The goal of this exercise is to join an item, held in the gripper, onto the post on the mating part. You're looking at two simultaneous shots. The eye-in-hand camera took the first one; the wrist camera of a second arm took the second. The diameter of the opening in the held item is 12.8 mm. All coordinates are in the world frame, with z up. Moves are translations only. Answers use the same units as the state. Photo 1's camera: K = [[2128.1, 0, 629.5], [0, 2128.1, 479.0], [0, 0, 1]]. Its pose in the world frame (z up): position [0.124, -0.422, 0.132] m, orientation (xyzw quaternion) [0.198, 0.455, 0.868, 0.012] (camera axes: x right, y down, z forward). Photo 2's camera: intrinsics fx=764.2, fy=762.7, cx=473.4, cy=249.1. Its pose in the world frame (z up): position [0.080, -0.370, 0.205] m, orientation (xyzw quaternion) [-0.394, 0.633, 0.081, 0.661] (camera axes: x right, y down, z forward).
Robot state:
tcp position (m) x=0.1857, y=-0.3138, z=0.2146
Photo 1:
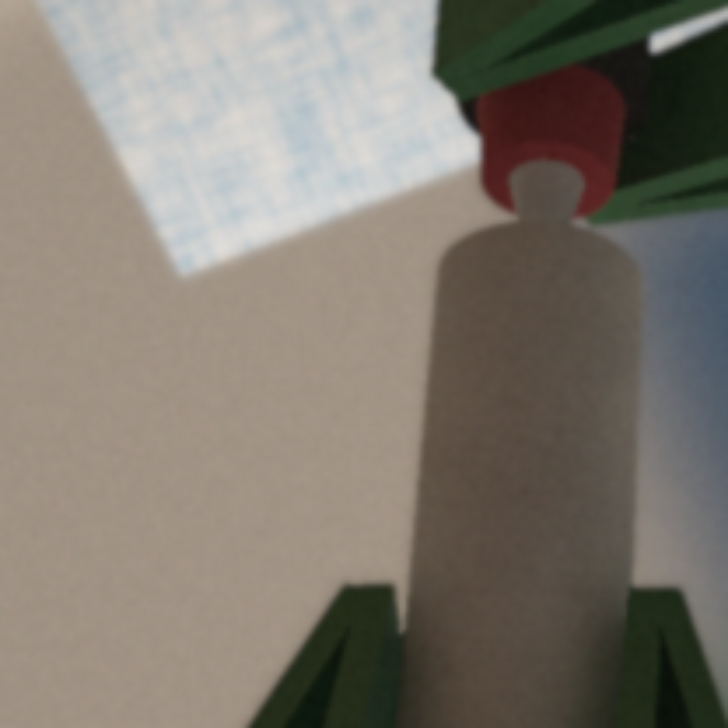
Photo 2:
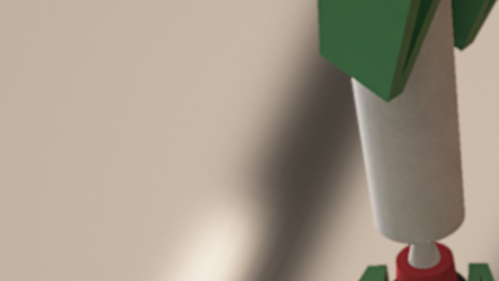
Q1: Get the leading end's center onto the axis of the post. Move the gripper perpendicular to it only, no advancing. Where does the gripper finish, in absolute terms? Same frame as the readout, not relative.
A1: x=0.1857, y=-0.3138, z=0.2146
